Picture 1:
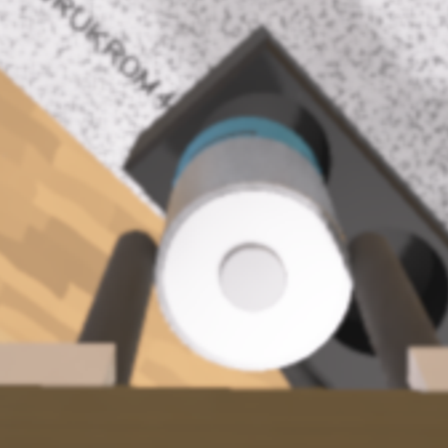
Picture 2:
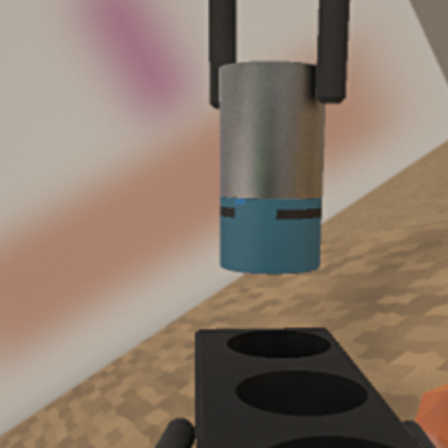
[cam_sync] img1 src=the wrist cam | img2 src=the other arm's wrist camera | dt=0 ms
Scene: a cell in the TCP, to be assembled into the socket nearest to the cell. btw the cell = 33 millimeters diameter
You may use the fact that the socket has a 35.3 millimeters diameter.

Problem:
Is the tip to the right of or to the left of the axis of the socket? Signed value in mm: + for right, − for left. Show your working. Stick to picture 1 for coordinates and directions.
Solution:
Tip at [247, 188], socket at [261, 161]
Gap along the axis ≈ 25.6 mm
Pushed straight in, it lands at [246, 163]
Its miss has a component of 15.4 px left
Scale that way ≈ 3.96 px/mm
Offset = 15.4 / 3.96 = 3.9 mm
Answer: -3.9
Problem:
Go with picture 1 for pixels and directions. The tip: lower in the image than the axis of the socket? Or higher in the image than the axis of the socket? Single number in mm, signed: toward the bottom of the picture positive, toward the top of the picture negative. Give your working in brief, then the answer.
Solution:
Tip at [247, 188], socket at [261, 161]
Gap along the axis ≈ 25.6 mm
Pushed straight in, it lands at [246, 163]
Its miss has a component of 1.9 px toward the bottom of the picture
Scale that way ≈ 3.87 px/mm
Offset = 1.9 / 3.87 = 0.5 mm
Answer: +0.5
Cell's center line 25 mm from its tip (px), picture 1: [249, 218]
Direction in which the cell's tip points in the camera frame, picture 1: [0.03, -0.17, 0.99]
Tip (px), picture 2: [269, 266]
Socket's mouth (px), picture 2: [278, 343]
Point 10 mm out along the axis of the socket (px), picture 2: [279, 314]
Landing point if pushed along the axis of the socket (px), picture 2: [268, 341]
